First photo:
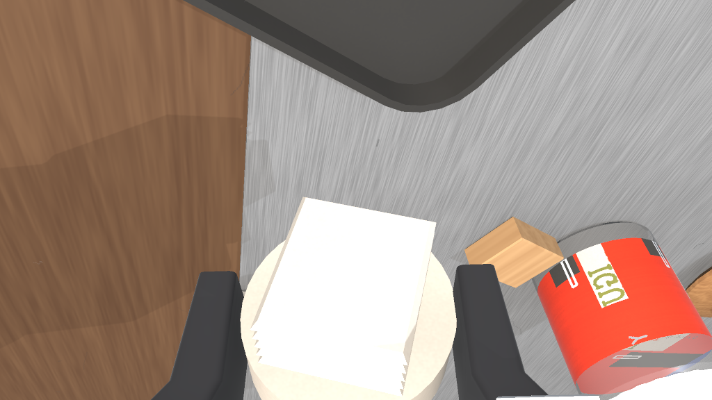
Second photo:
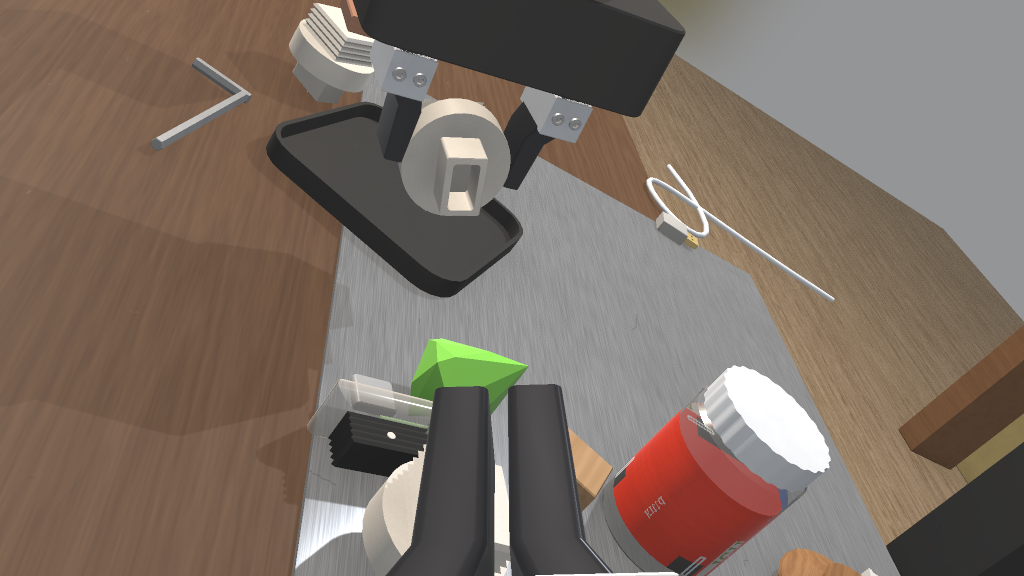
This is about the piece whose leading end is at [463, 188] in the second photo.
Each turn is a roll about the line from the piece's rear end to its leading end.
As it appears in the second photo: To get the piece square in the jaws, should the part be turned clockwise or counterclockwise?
Clockwise

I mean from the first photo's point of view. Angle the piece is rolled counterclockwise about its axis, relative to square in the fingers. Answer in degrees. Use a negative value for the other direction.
-14.2
